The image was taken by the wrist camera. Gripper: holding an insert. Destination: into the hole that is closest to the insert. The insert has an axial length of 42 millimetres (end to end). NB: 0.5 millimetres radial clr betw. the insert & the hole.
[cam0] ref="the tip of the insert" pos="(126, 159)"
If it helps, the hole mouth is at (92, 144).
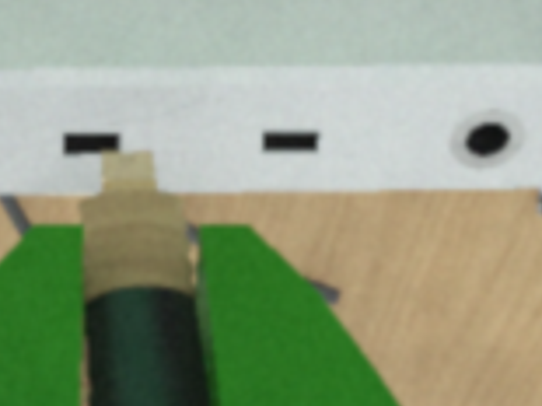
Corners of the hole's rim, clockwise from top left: (63, 133), (120, 133), (120, 154), (63, 155)
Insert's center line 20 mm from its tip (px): (138, 287)
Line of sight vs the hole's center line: 40°
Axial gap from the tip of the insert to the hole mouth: 5.2 mm
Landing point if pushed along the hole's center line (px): (125, 132)
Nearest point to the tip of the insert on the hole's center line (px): (92, 171)
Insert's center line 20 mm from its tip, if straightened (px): (133, 282)

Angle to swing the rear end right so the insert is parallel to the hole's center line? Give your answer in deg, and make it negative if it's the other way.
-2

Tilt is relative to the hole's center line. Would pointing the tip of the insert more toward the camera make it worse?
Yes

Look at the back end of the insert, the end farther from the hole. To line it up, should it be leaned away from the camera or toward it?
Toward it

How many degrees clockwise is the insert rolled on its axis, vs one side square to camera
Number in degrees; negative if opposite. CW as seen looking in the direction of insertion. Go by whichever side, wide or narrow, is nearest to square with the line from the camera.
5

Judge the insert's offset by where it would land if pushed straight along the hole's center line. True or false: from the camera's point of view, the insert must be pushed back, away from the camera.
True

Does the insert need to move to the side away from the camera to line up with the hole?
Yes
